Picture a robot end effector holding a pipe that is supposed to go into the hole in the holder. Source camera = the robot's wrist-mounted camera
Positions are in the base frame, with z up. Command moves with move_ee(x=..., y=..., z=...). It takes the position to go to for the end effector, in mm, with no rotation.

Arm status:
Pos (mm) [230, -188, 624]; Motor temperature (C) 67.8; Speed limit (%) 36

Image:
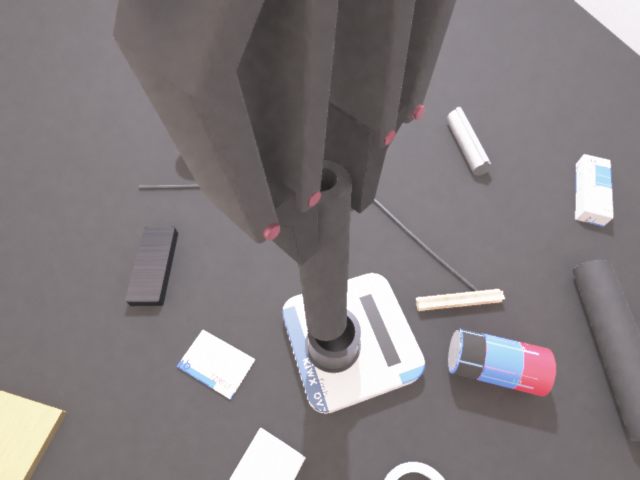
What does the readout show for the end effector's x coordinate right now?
230
